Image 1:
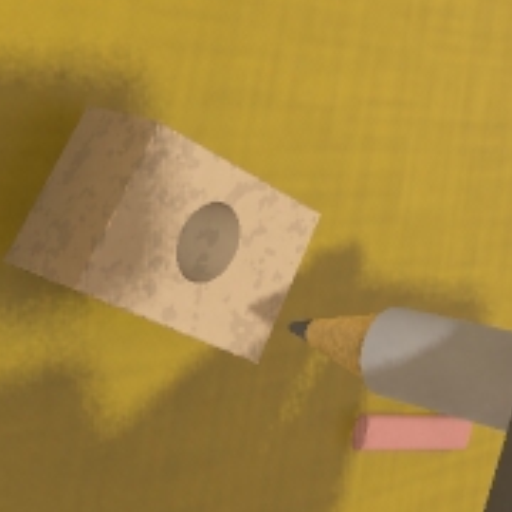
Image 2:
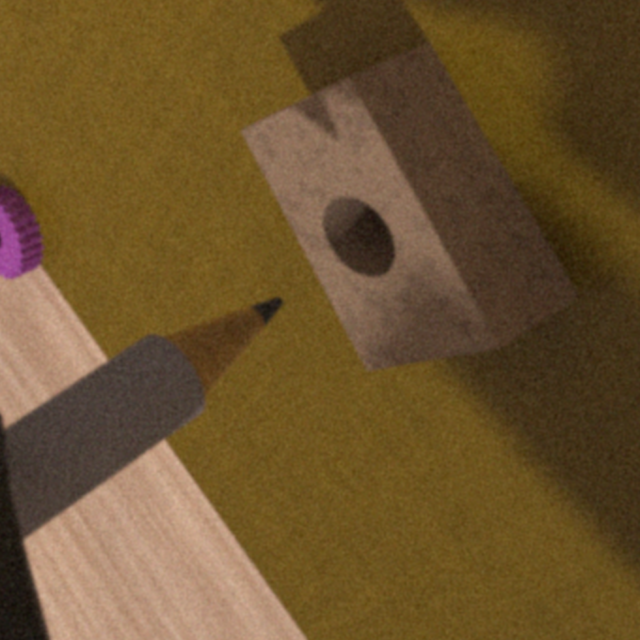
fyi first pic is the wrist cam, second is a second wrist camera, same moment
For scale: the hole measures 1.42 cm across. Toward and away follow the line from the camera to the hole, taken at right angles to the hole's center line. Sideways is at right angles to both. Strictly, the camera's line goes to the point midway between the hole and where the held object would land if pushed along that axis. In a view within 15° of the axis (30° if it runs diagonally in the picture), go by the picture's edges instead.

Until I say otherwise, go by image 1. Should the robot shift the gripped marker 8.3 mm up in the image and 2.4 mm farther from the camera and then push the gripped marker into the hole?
Not yet. Tilt the gripped marker's rear end 4° down in the image and 5° farther from the camera, pivoting on its leading end. Then make that move, and push it straight in.
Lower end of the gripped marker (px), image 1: (291, 326)
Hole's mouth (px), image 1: (209, 242)
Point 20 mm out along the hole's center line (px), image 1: (285, 266)
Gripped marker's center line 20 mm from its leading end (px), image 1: (378, 348)
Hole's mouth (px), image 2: (358, 236)
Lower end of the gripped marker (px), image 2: (280, 300)
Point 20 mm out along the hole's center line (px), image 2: (276, 279)
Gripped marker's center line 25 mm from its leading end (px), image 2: (159, 383)
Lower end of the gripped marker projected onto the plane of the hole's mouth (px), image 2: (400, 235)
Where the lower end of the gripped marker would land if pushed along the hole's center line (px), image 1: (180, 286)

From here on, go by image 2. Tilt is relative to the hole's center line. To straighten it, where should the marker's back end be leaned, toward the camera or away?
It should be leaned toward the camera.

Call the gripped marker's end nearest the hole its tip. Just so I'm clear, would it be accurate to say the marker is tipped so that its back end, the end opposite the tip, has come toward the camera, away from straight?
No
